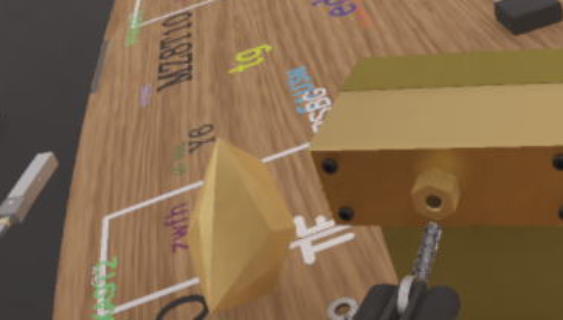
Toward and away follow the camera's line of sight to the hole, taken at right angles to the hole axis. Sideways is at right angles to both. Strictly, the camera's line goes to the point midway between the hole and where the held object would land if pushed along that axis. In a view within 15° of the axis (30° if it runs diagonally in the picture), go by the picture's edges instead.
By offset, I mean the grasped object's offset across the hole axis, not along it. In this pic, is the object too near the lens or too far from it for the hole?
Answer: Too near
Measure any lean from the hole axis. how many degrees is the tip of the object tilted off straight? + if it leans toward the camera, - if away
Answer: +3°
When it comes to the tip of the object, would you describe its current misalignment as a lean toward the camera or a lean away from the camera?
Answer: Toward
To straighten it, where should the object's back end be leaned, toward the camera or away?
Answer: It should be leaned toward the camera.
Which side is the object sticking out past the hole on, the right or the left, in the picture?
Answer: right
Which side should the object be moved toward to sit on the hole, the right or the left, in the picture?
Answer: left
